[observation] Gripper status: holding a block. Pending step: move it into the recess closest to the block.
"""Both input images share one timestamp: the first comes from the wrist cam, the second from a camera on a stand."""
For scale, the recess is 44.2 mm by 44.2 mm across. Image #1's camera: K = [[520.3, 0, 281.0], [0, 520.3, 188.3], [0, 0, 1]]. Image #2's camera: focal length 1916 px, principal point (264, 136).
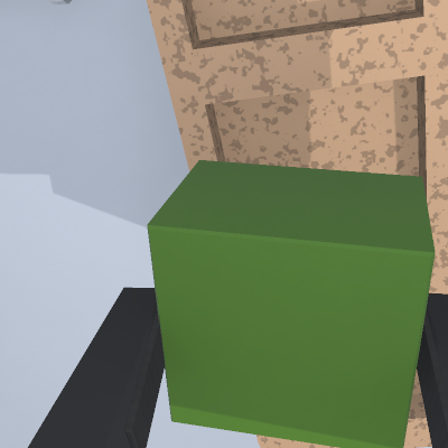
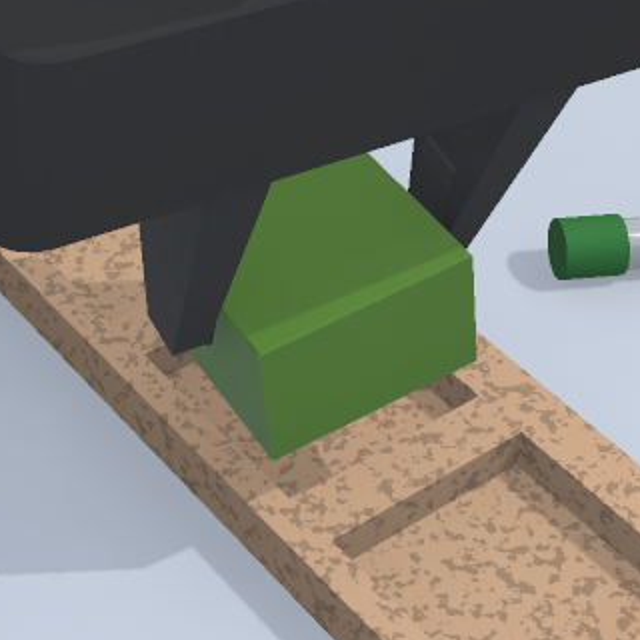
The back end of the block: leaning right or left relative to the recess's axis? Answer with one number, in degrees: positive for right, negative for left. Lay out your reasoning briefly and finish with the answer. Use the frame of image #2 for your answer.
Leading end at (316, 341)
20 mm back along its center line: (307, 257)
If it were straight, that would be at (323, 254)
The difference has a component of 16.2 px left
At about 5.89 px/mm, that's 16.2 / 5.89 = 2.8 mm
Its back end leans asin(2.8 / 20) = 8° that way, so its leading end points right
Final answer: -8

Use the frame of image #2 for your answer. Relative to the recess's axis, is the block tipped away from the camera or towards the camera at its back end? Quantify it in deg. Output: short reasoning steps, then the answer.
Leading end at (316, 341)
20 mm back along its center line: (307, 257)
If it were straight, that would be at (323, 254)
The difference has a component of 3.9 px towards the camera
At about 3.79 px/mm, that's 3.9 / 3.79 = 1.0 mm
Its back end leans asin(1.0 / 20) = 3° that way, so its leading end points away from the camera
Final answer: towards, 3°

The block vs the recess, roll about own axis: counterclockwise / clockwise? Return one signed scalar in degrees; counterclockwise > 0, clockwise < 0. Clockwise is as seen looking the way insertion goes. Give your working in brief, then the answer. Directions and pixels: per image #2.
Across its leading end, its midline runs from (218, 387) to (411, 296)
Matched to the recess, that would run from (227, 397) to (401, 287)
So it's rolled about 8° clockwise
Final answer: -8

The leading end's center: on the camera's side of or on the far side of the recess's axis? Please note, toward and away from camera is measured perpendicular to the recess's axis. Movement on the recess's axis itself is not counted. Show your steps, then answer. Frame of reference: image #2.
Image #2: leading end at (316, 341), recess at (310, 375)
Image #1: leading end at (304, 260), recess at (324, 187)
Let g be the gap along the axis, d the offset away from image #2's camera, and s the offset to the right in image #2
s ≈ 0.6 mm
In image #2 it looks 6.0 mm out along the axis: 0.72 g + 0.69 d = 6.0
In image #1 it looks 14.1 mm out along the axis: 0.47 g - 0.67 d + 0.58 s = 14.1
Solving: g = 16.7 mm, d = -8.8 mm
Final answer: camera's side
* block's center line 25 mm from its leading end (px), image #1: (283, 349)
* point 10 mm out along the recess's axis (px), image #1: (326, 210)
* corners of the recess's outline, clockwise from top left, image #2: (143, 354), (327, 266), (479, 395), (290, 499)
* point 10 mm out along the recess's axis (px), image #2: (313, 335)
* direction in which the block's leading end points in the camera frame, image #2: [0.10, 0.77, 0.63]
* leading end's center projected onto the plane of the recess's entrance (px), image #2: (311, 409)
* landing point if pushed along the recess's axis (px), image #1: (303, 217)

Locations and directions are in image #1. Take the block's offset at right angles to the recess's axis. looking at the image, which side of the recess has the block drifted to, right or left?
left

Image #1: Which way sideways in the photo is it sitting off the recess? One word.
left
